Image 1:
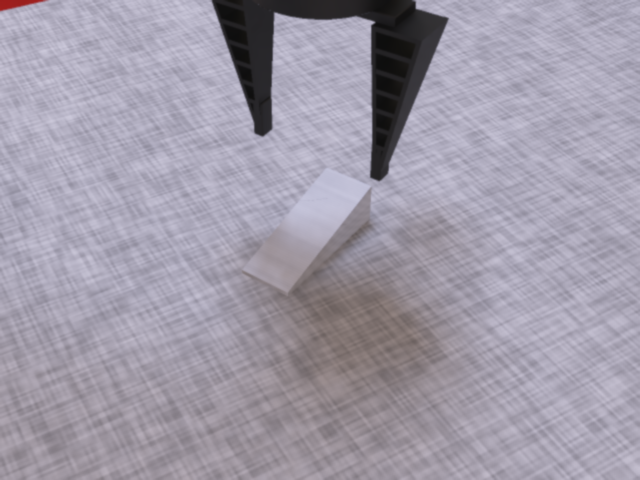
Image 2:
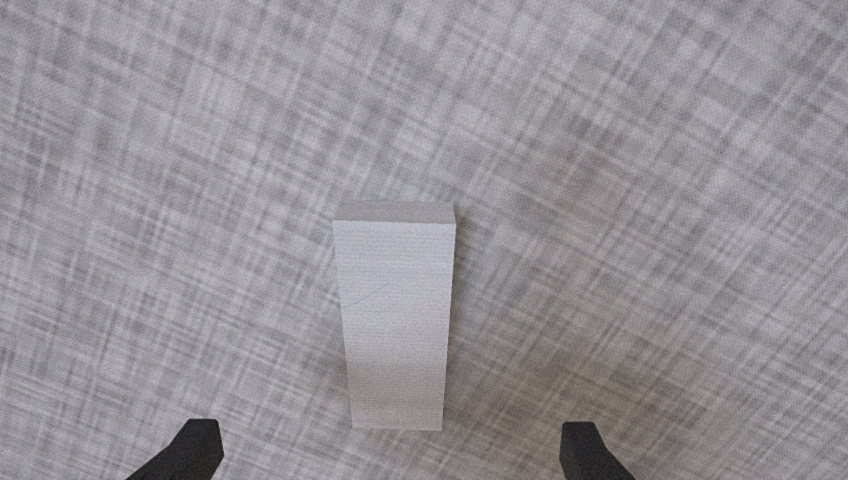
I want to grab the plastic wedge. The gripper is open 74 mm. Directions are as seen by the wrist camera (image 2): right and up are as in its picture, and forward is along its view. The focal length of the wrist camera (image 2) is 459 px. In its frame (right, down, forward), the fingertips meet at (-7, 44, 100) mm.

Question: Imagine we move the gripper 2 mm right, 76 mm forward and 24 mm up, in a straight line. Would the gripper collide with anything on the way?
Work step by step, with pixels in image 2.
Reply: Path of the gripper's tip: (389, 439) to (409, 289)
Height above the table: 68 mm to -12 mm
After 68 mm, a finger hits the table at (302, 292).
Answer: Yes.

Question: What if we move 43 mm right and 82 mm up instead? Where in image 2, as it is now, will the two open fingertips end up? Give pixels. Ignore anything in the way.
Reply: (416, 67) and (757, 64)

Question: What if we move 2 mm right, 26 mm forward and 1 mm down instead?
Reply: (270, 402) and (539, 404)

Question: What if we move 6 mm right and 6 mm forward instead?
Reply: (257, 429) and (578, 431)

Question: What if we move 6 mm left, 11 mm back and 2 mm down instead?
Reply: (166, 474) and (546, 478)

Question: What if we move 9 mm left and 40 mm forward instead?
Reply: (251, 381) and (492, 383)

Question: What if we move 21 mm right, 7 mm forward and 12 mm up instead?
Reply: (325, 371) and (641, 373)
